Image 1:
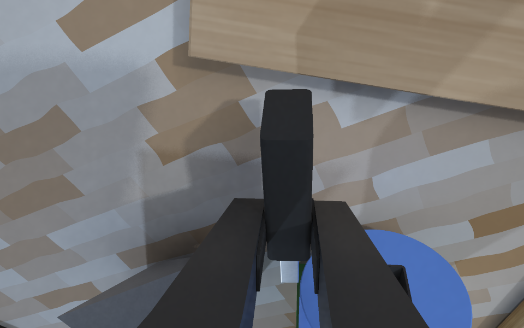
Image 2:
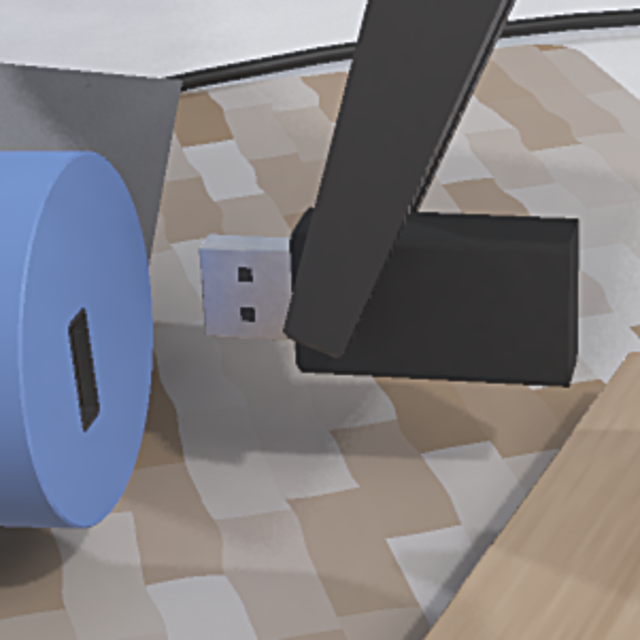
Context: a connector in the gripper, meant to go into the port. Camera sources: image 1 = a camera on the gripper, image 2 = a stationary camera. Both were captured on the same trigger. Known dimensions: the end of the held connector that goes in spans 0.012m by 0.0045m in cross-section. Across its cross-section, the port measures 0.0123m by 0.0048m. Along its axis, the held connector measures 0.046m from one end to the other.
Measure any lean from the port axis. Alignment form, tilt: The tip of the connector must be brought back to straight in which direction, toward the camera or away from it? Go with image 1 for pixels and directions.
The tip must be brought back 2° away from the camera.
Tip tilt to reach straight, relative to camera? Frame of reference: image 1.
2° away from the camera.
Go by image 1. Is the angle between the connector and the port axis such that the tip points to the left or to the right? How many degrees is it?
1 degree right
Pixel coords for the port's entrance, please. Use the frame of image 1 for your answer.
(397, 286)
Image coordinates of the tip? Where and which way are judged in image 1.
(290, 264)
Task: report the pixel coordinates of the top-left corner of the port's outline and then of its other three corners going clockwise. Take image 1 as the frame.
(384, 266), (402, 267), (410, 307), (391, 306)
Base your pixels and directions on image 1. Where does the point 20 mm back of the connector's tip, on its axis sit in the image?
(289, 207)
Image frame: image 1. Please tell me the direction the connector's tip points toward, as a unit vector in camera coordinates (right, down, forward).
[0.05, 0.79, 0.61]
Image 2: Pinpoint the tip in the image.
(206, 285)
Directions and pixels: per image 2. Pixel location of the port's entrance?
(84, 369)
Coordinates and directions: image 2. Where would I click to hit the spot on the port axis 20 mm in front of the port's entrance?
(254, 373)
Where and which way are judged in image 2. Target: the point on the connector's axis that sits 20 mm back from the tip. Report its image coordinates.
(364, 293)
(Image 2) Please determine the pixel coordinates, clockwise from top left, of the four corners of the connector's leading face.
(207, 233), (214, 322), (204, 336), (198, 247)
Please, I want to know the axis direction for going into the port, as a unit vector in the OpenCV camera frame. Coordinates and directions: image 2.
[-0.98, -0.03, 0.22]
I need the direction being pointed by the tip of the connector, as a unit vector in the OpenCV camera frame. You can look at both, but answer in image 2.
[-0.98, -0.06, 0.18]
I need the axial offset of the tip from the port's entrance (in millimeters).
6.1
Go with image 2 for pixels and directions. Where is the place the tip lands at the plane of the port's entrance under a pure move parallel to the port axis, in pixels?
(159, 284)
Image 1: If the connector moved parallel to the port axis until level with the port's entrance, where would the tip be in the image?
(289, 278)
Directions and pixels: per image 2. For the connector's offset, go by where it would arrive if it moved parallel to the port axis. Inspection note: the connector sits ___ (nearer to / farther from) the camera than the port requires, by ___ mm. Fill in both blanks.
Farther from, 26.1 mm
